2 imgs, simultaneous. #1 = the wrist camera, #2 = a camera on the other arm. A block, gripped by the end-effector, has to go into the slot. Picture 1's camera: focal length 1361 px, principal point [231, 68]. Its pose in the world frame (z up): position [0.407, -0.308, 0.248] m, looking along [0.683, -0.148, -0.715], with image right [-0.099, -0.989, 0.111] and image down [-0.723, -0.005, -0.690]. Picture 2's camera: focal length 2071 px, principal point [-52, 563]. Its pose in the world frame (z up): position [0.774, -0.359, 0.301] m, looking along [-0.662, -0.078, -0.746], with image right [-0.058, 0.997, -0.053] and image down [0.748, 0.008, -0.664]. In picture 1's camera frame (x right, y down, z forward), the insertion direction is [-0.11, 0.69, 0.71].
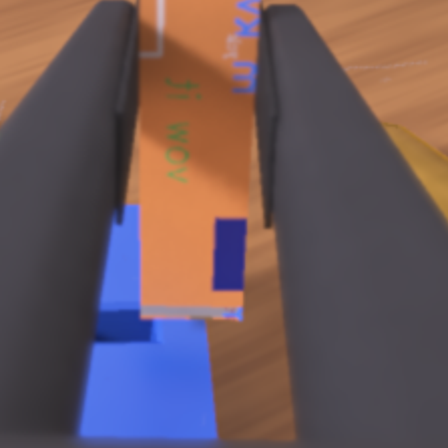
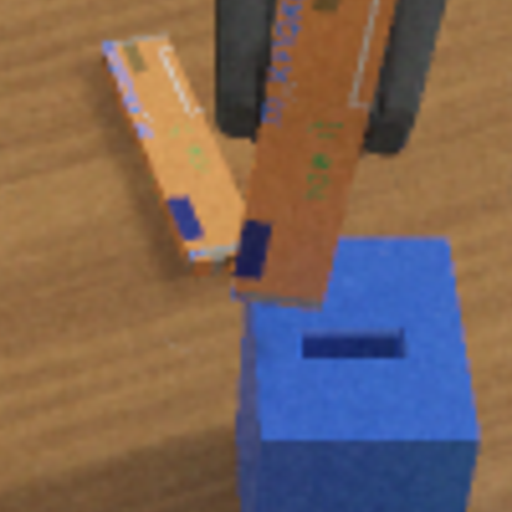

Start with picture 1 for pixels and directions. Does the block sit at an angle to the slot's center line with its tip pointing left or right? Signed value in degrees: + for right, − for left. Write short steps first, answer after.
Tip at [191, 308]
50 mm back along its center line: [198, 26]
If it were straight, that would be at [228, 76]
The difference has a component of 33.9 px left
At about 8.08 px/mm, that's 33.9 / 8.08 = 4.2 mm
Its top leans asin(4.2 / 50) = 5° that way, so its tip points right
Answer: 5

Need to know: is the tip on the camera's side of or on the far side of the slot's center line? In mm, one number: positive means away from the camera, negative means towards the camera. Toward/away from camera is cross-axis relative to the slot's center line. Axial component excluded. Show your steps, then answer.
Picture 1: tip at [191, 308], slot at [104, 323]
Picture 2: tip at [276, 295], slot at [351, 342]
Let g be the gap along the axis, d the offset away from picture 1's camera, and s the offset to the right in picture 1
s ≈ 12.7 mm
In picture 1 it looks 2.8 mm out along the axis: 0.55 g + 0.84 d - 0.05 s = 2.8
In picture 2 it looks 6.3 mm out along the axis: 0.74 g - 0.67 d = 6.3
Solving: g = 7.7 mm, d = -0.9 mm
Answer: -0.9

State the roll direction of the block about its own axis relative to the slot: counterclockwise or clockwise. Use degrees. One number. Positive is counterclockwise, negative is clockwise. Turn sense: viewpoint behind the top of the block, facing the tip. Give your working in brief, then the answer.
Across its tip, its midline runs from [144, 307] to [238, 310]
Matched to the slot, that would run from [144, 311] to [238, 306]
So it's rolled about 6° clockwise
Answer: -6

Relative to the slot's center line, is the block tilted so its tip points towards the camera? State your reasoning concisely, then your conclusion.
If it were straight, the block would be seen about 34° from end-on
It's seen about 45° from end-on
Its top leans 45 - 34 = 11° away from the camera, so its tip points towards the camera
Answer: Yes
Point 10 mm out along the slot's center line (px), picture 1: [107, 284]
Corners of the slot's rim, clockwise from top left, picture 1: [52, 308], [154, 305], [157, 338], [52, 340]
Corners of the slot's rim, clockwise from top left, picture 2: [301, 330], [398, 330], [401, 354], [303, 354]
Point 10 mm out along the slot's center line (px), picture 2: [356, 295]
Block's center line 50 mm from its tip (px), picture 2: [321, 73]
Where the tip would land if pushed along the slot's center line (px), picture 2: [273, 330]
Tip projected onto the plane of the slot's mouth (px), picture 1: [186, 337]

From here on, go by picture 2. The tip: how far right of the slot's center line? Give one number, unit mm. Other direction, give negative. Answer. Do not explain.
-12.6

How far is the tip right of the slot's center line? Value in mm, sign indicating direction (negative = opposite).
-12.6

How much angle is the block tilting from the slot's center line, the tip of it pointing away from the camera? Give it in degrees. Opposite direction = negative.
11
